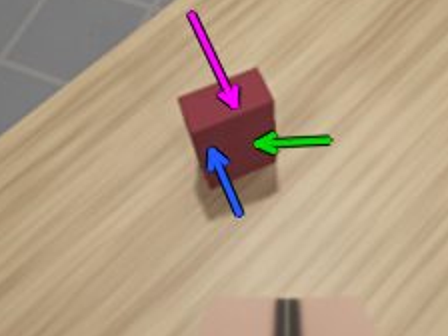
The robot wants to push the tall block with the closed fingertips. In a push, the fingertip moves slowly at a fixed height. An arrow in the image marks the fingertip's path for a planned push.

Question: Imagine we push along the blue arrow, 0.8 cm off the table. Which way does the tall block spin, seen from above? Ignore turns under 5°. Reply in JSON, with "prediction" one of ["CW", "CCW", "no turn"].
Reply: {"prediction": "CW"}
